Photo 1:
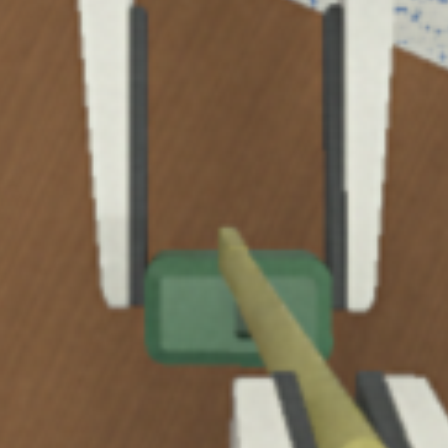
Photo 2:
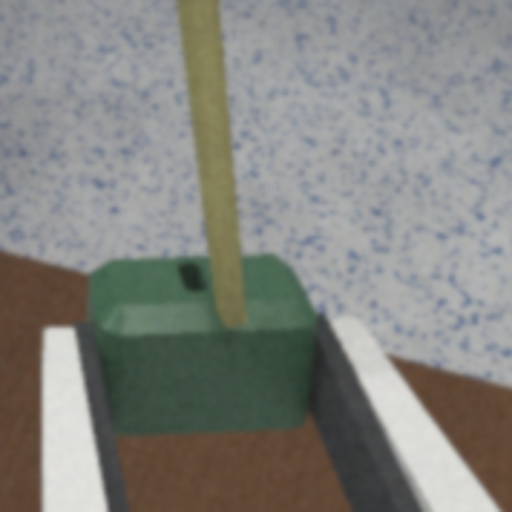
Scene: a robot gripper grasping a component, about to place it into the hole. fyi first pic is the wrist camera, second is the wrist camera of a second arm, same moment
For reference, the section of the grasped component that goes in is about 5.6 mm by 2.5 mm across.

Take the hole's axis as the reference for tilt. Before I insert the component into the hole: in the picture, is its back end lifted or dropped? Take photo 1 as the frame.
Dropped
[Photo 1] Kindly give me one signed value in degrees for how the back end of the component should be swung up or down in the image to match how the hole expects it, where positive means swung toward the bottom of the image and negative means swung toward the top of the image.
-9°
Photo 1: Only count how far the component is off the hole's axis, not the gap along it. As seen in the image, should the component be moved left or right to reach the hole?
Right
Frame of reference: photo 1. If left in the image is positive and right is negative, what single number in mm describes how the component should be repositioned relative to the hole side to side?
-2 mm
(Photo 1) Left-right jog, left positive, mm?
-2 mm
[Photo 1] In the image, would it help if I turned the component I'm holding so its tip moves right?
Yes
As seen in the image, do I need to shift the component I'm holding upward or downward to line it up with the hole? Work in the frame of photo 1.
downward
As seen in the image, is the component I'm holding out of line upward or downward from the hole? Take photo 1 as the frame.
upward
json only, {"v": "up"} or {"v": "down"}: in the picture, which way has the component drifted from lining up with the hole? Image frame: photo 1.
{"v": "up"}
